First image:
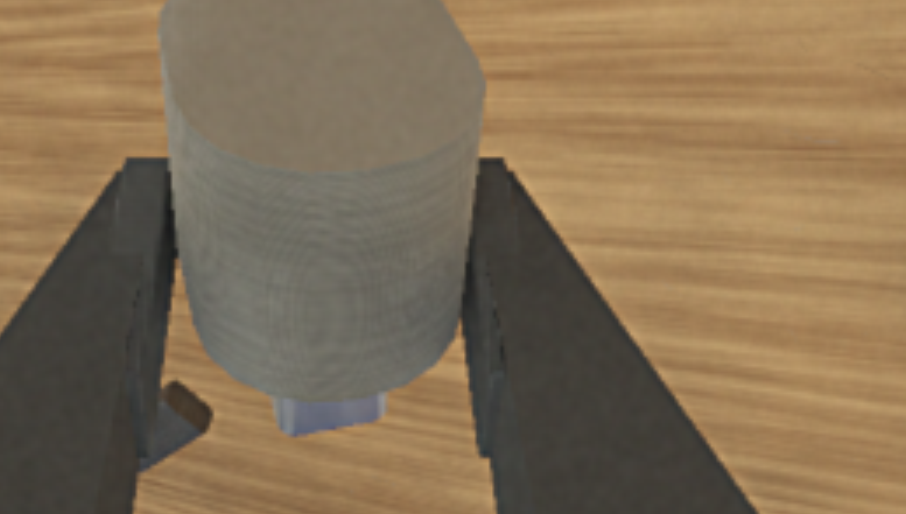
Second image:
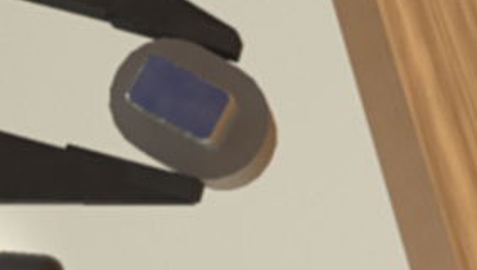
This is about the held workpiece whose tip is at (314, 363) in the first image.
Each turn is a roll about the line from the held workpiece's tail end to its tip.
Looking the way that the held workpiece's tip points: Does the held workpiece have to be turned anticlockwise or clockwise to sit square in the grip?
Clockwise
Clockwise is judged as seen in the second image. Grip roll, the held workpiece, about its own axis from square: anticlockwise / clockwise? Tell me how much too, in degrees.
Clockwise, 13.4 degrees
